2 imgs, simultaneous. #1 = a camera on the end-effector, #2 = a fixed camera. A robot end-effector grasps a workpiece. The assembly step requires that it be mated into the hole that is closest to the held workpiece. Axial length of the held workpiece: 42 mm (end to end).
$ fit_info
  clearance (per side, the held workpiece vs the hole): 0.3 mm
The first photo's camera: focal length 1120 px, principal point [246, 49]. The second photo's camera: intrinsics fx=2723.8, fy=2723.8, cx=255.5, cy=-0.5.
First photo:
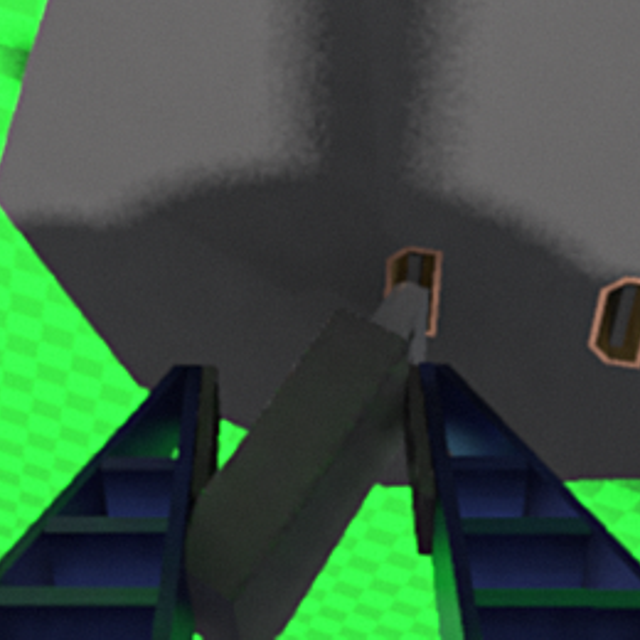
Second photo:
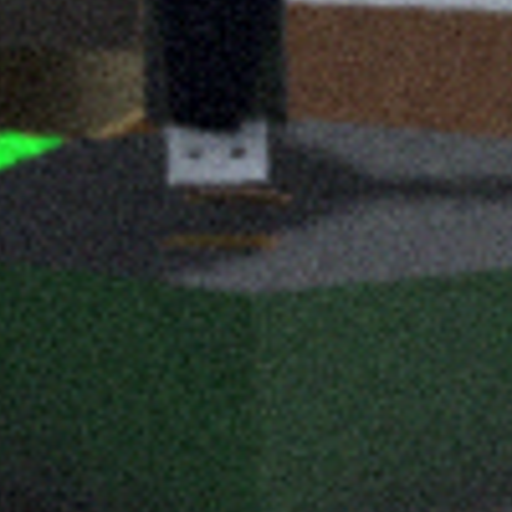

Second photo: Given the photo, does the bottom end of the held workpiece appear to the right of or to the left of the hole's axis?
left

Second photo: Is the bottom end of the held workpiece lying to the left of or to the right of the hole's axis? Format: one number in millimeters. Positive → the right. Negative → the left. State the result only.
-2.5

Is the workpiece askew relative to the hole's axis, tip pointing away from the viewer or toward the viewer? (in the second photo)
toward

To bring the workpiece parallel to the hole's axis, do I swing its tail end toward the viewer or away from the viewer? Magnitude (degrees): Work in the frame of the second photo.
toward, 21.7 degrees

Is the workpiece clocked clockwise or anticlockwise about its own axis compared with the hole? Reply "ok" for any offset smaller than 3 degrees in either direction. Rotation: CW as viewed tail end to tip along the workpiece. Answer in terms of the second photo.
ok
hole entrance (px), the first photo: [412, 291]
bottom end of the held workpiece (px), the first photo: [411, 317]
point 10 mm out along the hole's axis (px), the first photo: [402, 359]
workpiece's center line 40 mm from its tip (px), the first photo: [220, 601]
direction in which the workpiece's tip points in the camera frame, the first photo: [0.57, -0.57, 0.60]
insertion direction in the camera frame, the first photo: [0.23, -0.62, 0.75]
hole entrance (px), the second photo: [236, 198]
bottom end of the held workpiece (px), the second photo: [218, 185]
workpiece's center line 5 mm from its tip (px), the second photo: [217, 151]
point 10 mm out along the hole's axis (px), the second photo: [234, 130]
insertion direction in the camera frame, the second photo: [0.01, 0.99, 0.17]
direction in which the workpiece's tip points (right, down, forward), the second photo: [0.02, 0.98, -0.21]
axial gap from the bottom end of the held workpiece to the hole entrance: 1.9 mm
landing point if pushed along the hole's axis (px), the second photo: [218, 198]
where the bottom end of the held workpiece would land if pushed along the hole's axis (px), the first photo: [413, 304]

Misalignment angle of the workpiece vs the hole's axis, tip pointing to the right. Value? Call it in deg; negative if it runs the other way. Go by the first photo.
21.4

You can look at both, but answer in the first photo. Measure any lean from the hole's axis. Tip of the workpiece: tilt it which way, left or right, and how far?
21.4° to the left
